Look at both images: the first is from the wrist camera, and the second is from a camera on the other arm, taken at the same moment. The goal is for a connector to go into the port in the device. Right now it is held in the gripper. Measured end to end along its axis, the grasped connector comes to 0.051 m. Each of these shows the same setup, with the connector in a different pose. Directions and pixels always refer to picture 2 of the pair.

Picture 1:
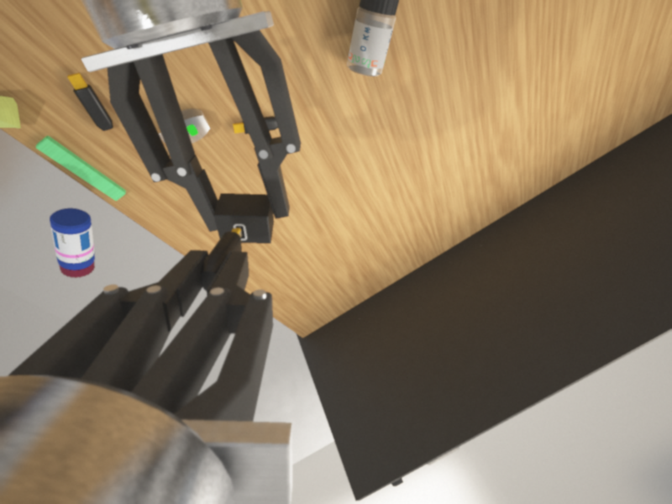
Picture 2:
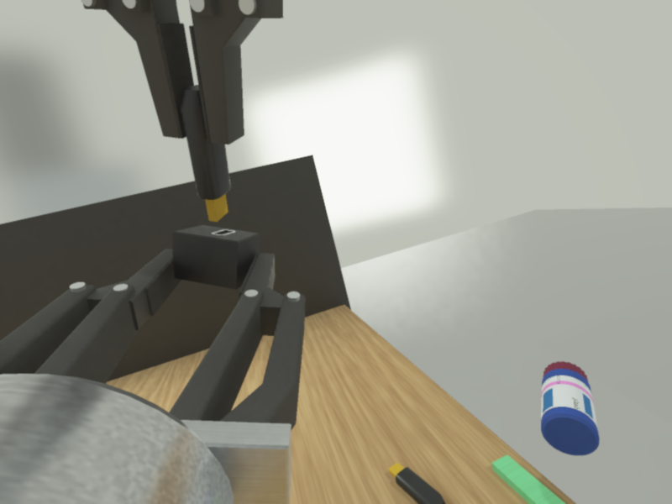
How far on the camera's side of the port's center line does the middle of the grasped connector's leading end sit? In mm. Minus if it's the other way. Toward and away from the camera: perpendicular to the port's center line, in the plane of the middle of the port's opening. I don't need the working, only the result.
+3.7

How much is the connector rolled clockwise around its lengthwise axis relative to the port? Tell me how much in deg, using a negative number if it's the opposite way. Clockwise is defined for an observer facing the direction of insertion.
0

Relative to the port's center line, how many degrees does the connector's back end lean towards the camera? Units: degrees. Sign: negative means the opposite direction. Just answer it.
+19

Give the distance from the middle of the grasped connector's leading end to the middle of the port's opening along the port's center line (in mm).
7.8

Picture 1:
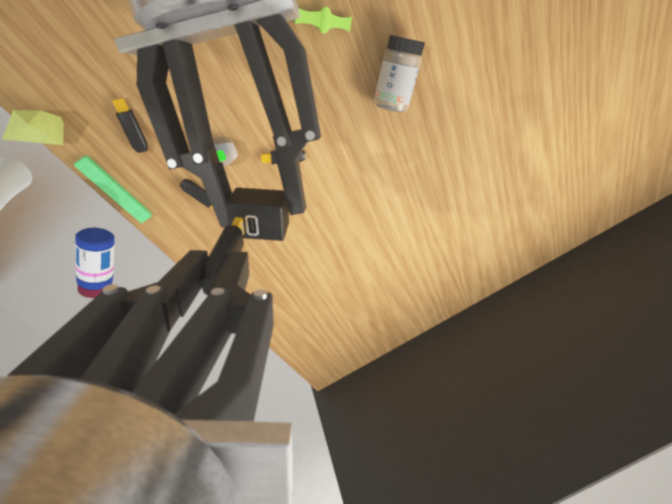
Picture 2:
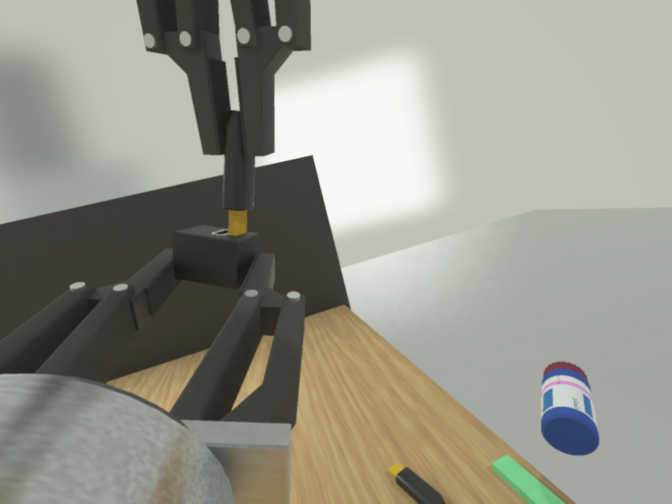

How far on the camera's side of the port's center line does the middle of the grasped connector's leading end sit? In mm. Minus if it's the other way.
+3.2

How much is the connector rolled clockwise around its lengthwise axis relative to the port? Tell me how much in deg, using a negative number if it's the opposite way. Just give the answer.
0

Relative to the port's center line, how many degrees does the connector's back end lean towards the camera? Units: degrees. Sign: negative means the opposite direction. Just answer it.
-1

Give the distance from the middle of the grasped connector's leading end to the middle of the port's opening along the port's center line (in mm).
0.2

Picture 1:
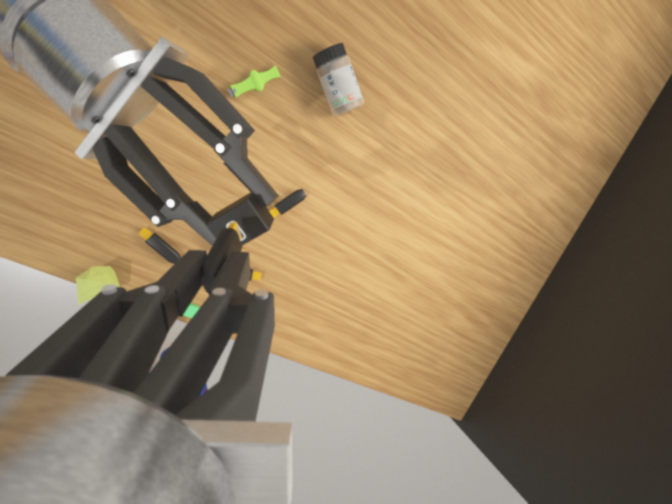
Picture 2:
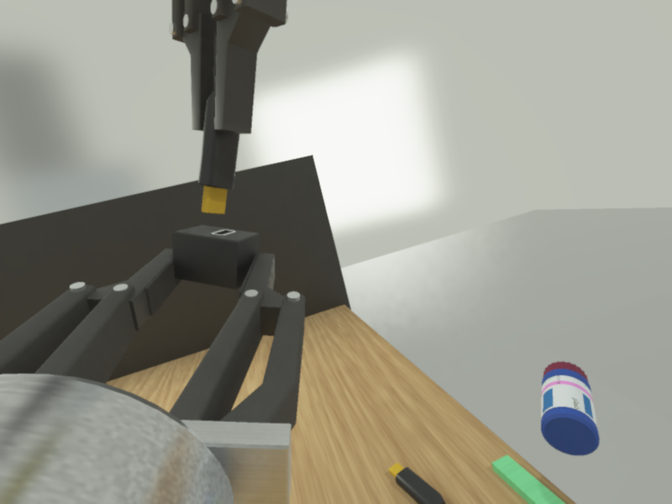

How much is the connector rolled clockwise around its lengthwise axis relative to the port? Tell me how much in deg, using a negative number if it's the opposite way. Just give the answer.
+19

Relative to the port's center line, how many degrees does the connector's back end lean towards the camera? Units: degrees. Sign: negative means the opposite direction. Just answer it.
-4

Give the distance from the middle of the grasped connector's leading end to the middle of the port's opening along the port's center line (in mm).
8.5

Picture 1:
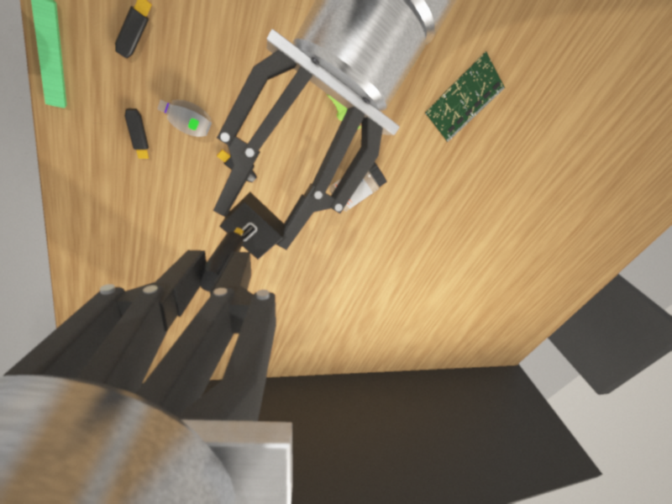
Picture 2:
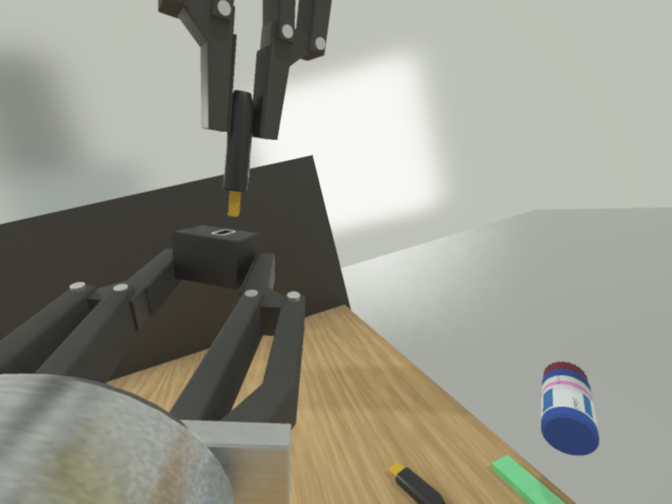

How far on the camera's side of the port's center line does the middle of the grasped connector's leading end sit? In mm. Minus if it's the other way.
-0.2

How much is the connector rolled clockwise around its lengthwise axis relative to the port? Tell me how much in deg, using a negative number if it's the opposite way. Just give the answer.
-23

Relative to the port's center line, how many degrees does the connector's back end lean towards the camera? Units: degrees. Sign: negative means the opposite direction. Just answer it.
+1

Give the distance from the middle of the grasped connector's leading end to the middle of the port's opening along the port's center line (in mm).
8.1
